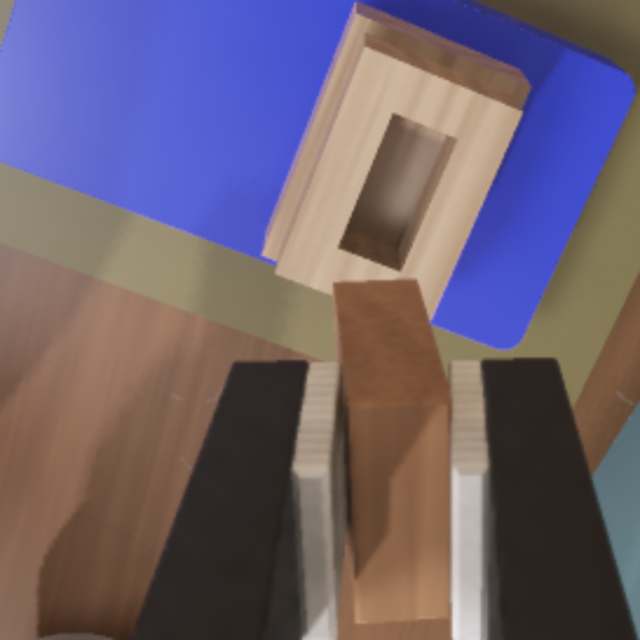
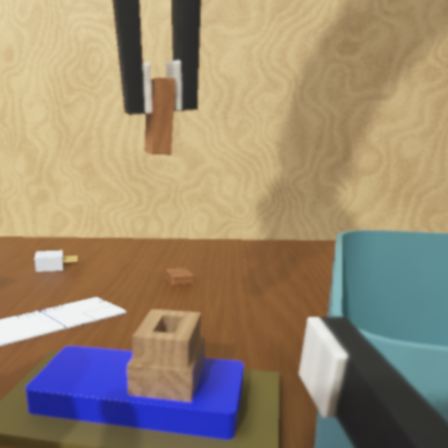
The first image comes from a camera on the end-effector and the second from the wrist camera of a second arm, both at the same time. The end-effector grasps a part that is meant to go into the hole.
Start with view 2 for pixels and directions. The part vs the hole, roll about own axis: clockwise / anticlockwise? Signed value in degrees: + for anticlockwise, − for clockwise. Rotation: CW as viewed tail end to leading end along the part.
+23
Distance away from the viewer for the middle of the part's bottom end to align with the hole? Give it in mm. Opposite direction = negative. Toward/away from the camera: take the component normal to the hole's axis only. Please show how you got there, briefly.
View 2: leading end at (157, 153), hole at (168, 323)
View 1: leading end at (377, 374), hole at (396, 194)
Let g be the gap along the axis, d the offset away from view 2's camera, and s the offset to the right in view 2
s ≈ -4.2 mm
In view 2 it looks 65.7 mm out along the axis: 0.93 g + 0.36 d = 65.7
In view 1 it looks 15.8 mm out along the axis: 0.26 g - 0.93 d + 0.27 s = 15.8
Solving: g = 70.1 mm, d = 1.4 mm
So: -1.4
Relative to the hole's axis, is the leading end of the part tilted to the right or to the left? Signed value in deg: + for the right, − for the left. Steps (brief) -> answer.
Leading end at (157, 153)
20 mm back along its center line: (159, 97)
If it were straight, that would be at (156, 97)
The difference has a component of 3.1 px to the right
At about 2.69 px/mm, that's 3.1 / 2.69 = 1.2 mm
Its tail end leans asin(1.2 / 20) = 3° that way, so its leading end points to the left
So: -3
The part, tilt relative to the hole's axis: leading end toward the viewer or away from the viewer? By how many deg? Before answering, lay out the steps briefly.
If it were straight, the part would be seen about 87° from end-on
It's seen about 87° from end-on
Its tail end leans 87 - 87 = 0°
So: 0 degrees
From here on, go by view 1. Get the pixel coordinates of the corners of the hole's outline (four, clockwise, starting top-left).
(392, 112), (457, 138), (400, 272), (337, 248)
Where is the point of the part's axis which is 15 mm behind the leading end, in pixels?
(390, 449)
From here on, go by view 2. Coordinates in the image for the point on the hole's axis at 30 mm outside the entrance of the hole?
(168, 255)
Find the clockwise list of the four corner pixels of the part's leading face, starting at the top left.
(144, 151), (162, 152), (171, 155), (151, 154)
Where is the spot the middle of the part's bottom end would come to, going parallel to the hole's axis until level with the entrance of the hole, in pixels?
(158, 322)
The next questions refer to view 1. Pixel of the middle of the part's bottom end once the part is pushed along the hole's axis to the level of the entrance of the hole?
(367, 180)
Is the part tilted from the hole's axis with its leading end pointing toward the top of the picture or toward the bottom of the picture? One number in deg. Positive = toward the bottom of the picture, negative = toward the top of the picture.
-1
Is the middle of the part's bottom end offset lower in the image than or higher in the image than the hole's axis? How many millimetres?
1.9 mm higher
